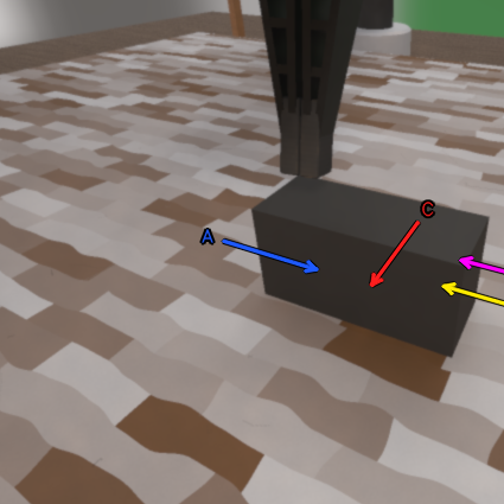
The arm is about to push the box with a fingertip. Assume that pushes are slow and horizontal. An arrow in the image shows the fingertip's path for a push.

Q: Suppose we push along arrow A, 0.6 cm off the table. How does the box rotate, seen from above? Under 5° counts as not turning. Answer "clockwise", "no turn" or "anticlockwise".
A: no turn
